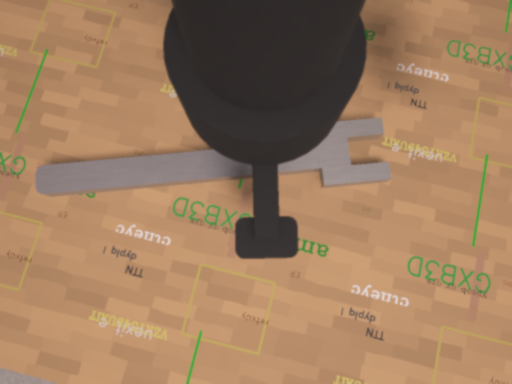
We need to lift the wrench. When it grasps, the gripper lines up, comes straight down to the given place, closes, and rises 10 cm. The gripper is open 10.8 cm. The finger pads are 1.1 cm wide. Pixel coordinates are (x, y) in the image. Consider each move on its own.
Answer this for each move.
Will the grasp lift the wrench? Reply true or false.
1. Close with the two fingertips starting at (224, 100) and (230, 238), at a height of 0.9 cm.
true
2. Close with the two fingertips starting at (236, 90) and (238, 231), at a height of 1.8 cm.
false
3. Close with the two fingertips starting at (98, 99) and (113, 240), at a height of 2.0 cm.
false
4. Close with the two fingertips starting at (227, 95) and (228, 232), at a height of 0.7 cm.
true
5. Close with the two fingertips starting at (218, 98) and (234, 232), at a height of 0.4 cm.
true
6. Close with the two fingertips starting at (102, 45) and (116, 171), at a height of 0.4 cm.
false
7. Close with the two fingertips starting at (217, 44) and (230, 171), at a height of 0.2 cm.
false
